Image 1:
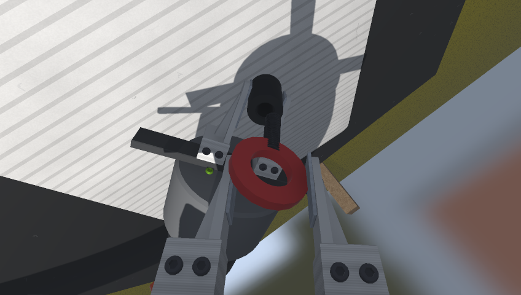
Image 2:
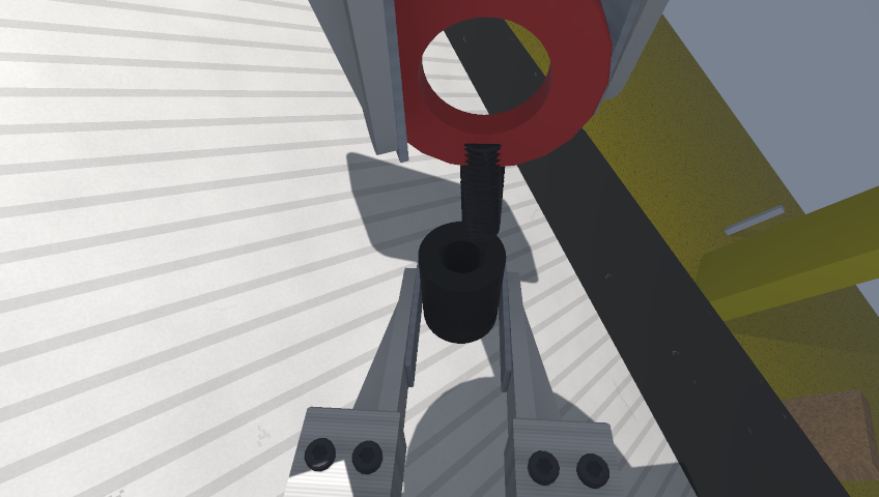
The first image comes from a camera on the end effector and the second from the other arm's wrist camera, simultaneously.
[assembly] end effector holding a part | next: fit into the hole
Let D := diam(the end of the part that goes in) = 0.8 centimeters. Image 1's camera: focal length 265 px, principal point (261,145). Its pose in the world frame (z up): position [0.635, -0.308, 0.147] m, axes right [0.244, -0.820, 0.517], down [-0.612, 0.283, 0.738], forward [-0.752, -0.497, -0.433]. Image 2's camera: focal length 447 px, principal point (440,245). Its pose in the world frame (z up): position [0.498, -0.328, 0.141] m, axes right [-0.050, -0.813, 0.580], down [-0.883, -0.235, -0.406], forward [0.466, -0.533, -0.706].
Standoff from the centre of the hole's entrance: 7 mm
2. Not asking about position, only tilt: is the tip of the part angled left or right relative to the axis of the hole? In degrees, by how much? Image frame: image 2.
Right, 2°
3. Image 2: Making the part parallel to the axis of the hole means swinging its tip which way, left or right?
Left
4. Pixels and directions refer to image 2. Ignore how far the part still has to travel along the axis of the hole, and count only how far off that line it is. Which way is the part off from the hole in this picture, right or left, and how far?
Right, 4 mm
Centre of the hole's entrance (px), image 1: (265,110)
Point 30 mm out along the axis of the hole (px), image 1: (264,147)
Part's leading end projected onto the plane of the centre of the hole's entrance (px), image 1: (272,110)
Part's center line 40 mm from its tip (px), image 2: (485,46)
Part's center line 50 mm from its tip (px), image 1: (267,198)
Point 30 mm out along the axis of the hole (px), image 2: (465,146)
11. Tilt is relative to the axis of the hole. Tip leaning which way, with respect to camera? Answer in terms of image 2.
Away from the camera.
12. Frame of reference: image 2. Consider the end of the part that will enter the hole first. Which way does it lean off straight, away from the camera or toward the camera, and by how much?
Away from the camera, 3°
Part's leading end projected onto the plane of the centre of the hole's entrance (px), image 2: (479,249)
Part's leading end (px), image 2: (481,227)
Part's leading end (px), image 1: (273,118)
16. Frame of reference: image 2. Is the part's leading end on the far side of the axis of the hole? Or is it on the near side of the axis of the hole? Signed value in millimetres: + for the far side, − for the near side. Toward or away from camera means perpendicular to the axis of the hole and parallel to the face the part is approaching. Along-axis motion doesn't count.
+2
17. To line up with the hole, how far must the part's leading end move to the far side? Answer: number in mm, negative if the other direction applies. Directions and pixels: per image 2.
-2
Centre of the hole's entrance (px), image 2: (461,254)
